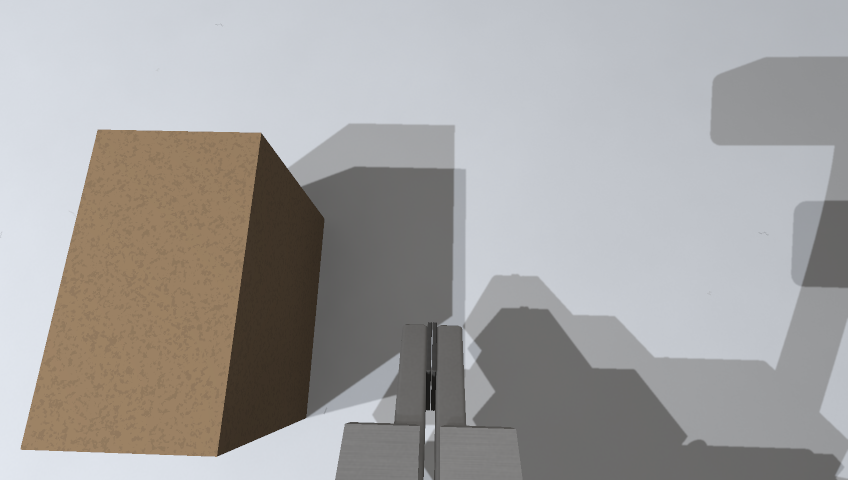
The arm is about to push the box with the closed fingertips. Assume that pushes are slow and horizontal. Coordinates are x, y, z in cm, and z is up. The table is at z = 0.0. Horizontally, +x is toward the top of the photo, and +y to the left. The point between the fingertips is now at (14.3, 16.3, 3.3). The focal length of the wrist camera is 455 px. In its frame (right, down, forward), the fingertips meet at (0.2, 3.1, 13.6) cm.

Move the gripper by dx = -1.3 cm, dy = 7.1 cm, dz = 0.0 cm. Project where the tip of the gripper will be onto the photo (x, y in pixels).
(189, 387)

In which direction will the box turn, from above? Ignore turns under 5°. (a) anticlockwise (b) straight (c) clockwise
c
